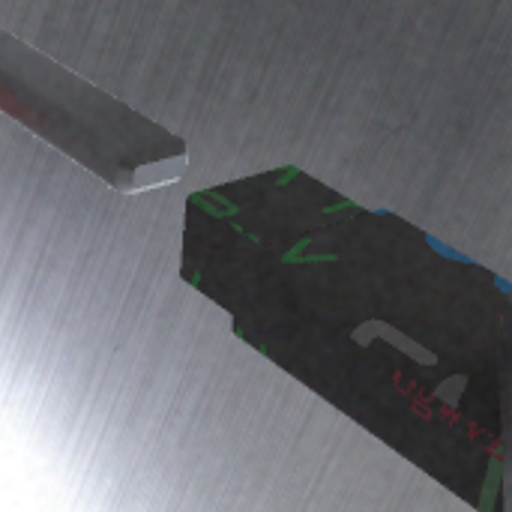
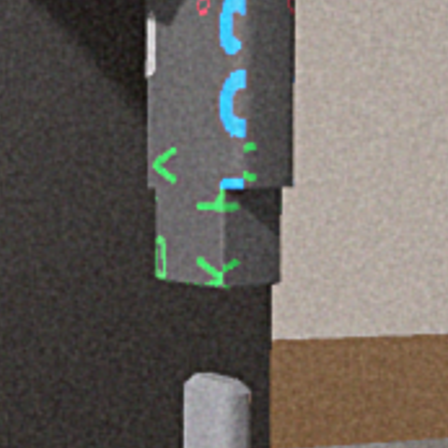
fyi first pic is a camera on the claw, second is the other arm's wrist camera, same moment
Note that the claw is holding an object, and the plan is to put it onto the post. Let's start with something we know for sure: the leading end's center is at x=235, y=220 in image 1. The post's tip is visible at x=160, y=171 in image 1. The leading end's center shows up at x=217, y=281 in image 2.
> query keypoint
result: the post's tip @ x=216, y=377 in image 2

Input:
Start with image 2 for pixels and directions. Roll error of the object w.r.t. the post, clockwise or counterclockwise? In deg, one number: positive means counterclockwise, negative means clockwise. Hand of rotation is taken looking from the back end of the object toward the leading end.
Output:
0

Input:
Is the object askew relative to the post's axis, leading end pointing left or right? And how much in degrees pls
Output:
0°
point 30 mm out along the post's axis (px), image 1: x=359, y=300
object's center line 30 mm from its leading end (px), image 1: x=455, y=364
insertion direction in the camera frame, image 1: [-0.67, -0.51, 0.54]
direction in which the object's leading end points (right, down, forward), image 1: [-0.67, -0.52, 0.53]
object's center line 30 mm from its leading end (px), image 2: x=217, y=34
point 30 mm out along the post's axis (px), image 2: x=218, y=136
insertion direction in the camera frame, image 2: [-0.01, 0.99, 0.10]
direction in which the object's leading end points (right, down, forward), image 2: [0.00, 0.99, 0.11]
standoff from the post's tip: 12.2 mm
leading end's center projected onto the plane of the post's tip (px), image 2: x=216, y=377
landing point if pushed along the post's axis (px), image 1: x=160, y=171
